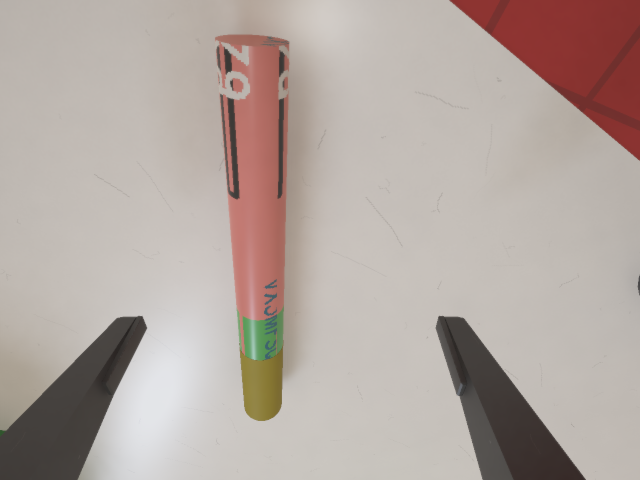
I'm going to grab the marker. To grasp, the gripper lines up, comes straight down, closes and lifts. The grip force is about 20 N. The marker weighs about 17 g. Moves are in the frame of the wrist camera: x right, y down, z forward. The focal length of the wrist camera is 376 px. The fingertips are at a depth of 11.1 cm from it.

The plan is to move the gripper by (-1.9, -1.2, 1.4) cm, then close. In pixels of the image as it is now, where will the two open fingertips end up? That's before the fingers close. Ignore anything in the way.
(108, 275) and (366, 275)

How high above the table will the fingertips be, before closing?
0.5 cm

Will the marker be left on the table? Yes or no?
No

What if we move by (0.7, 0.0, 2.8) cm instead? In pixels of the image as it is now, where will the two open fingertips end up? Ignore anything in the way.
(198, 305) and (431, 305)
